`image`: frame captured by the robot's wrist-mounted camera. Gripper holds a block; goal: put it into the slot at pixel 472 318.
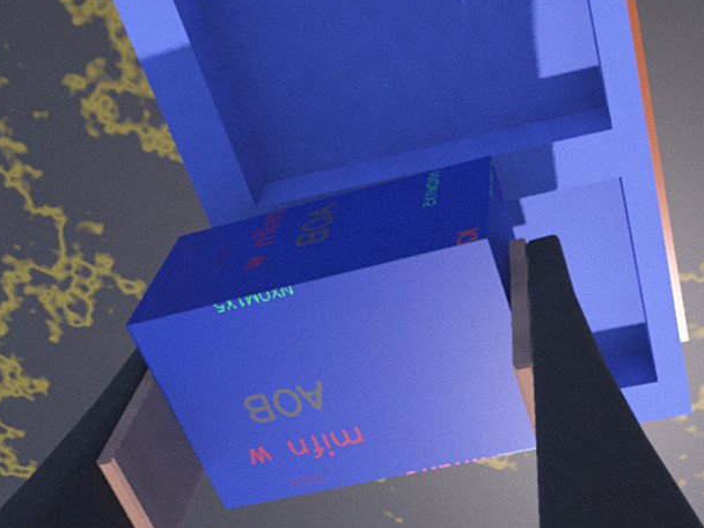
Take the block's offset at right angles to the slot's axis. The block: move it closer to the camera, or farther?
Farther

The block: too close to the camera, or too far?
Too close

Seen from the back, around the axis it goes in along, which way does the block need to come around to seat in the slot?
Clockwise

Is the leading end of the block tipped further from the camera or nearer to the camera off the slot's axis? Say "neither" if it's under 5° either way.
neither

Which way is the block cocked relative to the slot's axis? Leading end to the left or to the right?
right

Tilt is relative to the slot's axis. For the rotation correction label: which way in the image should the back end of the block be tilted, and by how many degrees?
Right, 2°
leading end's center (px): (366, 290)
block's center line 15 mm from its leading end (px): (354, 342)
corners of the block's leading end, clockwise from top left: (179, 235), (490, 154), (547, 342), (262, 404)
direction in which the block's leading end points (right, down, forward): [0.06, -0.51, 0.86]
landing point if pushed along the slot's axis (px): (370, 268)
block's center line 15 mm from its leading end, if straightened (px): (357, 344)
